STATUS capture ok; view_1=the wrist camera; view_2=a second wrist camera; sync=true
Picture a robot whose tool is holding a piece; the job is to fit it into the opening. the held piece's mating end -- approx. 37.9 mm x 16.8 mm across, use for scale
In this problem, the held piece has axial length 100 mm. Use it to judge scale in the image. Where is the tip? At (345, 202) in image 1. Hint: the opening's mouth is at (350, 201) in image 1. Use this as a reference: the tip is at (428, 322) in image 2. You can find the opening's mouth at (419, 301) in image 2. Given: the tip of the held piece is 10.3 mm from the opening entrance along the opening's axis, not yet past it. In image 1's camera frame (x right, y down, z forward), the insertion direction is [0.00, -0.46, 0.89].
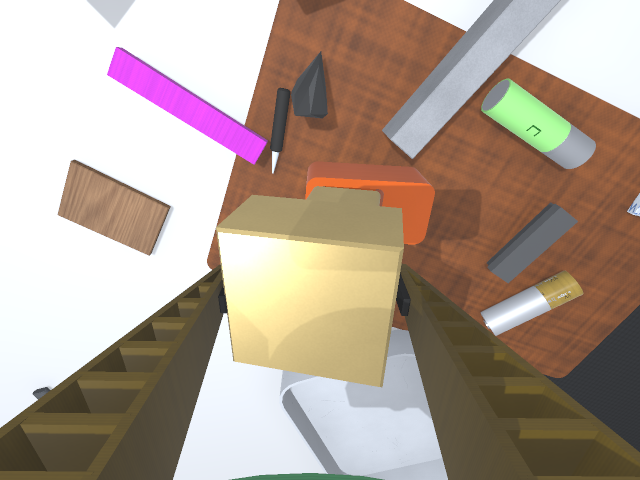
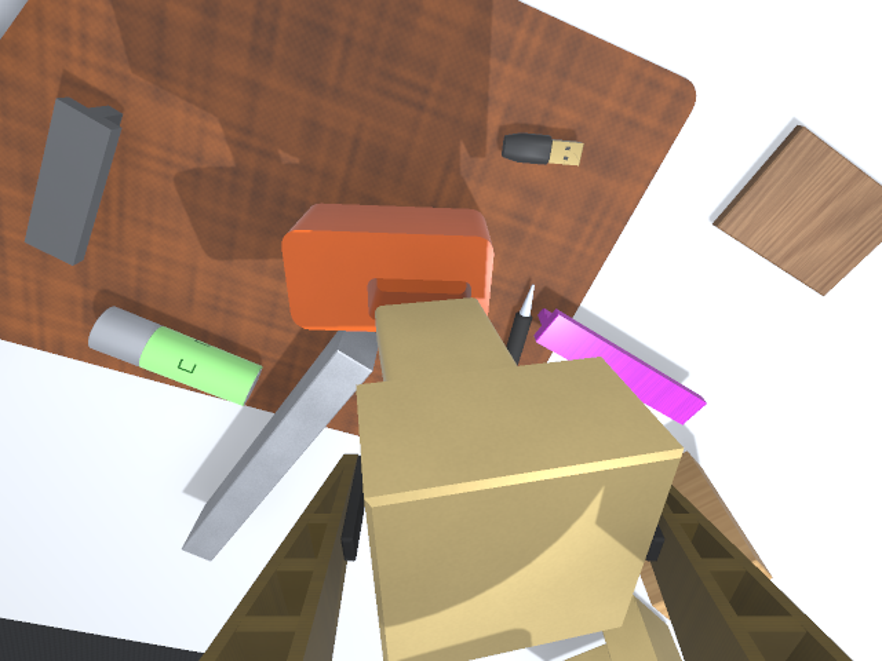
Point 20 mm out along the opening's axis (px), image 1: (353, 215)
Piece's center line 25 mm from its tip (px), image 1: (339, 220)
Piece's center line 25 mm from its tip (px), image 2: (441, 359)
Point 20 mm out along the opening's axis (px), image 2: (417, 327)
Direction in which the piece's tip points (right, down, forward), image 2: [-0.20, -0.49, 0.85]
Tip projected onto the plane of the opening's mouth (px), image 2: (428, 309)
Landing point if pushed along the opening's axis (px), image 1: (344, 196)
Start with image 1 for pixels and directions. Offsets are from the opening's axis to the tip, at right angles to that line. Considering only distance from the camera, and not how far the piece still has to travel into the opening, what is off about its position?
It is too close to the camera
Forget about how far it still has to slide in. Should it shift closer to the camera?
No
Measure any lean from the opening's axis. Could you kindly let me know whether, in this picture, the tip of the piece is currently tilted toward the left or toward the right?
The tip is tilted toward the right.
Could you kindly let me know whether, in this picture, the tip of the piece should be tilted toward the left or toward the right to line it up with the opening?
The tip should be tilted toward the left.
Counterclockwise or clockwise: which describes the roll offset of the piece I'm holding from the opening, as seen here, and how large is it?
Counterclockwise, 2°.
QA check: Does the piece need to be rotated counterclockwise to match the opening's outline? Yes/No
No
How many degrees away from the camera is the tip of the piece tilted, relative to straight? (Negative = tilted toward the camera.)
3°
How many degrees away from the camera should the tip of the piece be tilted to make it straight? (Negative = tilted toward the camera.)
-3°
